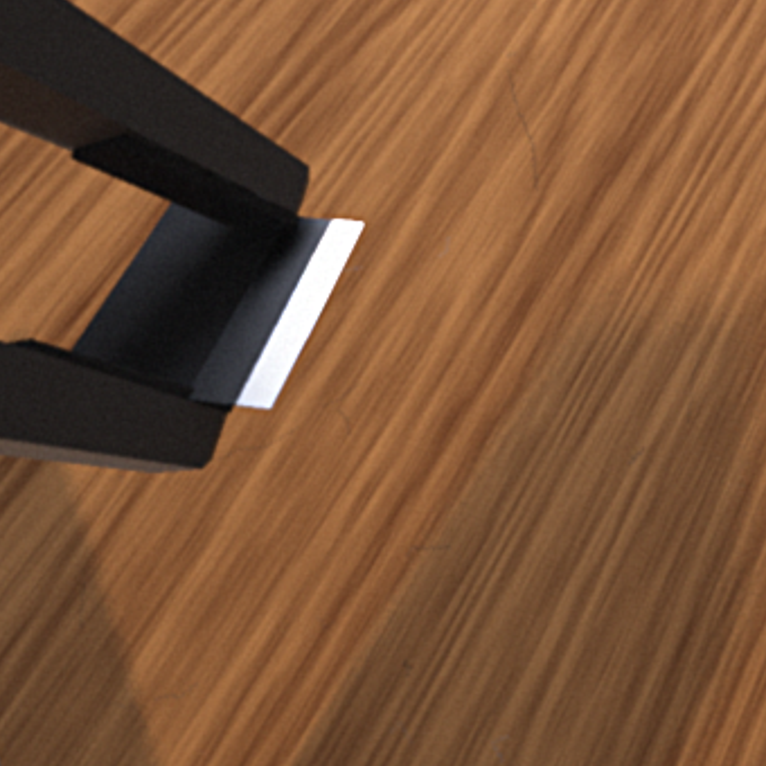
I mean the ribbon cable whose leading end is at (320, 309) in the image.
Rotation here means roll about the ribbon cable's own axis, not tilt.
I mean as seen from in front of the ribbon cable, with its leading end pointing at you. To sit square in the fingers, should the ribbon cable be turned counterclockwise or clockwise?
counterclockwise
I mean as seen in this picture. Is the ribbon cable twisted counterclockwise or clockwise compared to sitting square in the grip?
clockwise
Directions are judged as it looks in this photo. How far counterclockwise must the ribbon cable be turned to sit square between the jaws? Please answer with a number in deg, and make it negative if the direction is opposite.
17.4
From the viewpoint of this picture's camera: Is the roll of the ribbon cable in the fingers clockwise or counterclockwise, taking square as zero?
clockwise
